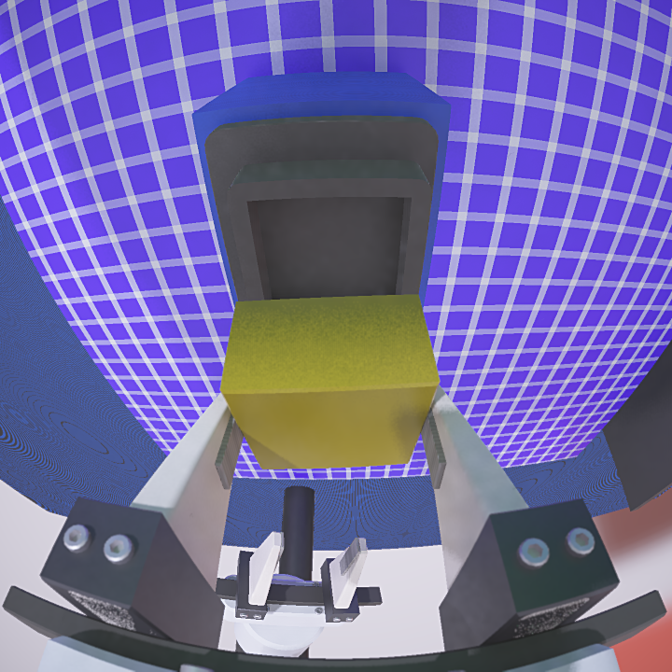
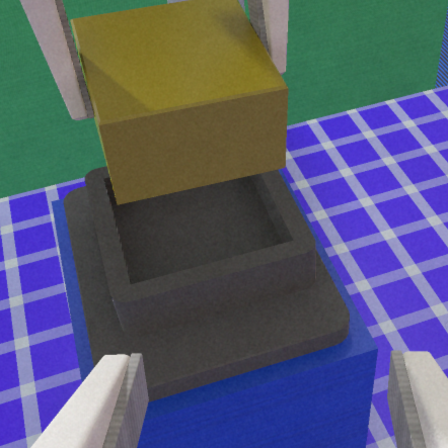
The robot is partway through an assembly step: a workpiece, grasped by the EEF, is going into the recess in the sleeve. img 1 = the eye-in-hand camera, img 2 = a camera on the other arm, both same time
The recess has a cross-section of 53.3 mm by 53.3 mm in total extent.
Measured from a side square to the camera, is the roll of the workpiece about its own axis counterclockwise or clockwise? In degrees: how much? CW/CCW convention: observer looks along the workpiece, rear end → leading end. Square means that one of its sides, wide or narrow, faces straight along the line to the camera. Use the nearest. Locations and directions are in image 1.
counterclockwise, 1°
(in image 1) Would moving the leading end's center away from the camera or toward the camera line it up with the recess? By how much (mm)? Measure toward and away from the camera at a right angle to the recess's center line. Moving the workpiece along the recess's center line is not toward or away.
toward, 6.8 mm
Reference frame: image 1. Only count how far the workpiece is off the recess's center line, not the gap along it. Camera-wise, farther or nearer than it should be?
Farther
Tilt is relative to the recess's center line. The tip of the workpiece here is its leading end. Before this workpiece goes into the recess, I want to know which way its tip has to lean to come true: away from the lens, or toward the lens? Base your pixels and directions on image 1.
Away from the lens
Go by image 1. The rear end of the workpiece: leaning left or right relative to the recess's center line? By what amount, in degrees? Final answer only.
right, 2°
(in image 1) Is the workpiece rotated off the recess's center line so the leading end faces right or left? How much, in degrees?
left, 2°
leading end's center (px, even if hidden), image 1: (330, 352)
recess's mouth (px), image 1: (331, 264)
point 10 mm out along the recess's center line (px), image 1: (330, 281)
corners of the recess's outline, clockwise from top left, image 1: (246, 201), (411, 197), (398, 317), (268, 319)
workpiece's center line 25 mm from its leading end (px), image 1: (332, 426)
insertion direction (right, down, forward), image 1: [0.00, -0.72, 0.69]
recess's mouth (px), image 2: (193, 207)
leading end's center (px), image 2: (183, 133)
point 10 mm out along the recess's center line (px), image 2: (189, 185)
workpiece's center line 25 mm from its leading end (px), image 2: (174, 60)
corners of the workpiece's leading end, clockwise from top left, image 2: (92, 102), (235, 75), (282, 168), (119, 204)
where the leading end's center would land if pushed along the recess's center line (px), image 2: (198, 220)
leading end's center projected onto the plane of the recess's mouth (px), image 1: (331, 279)
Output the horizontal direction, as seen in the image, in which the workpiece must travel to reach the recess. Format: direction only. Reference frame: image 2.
left
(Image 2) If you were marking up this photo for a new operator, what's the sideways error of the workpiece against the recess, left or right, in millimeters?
Right, 0.8 mm
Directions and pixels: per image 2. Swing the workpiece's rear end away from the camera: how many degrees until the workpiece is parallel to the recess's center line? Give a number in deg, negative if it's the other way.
4
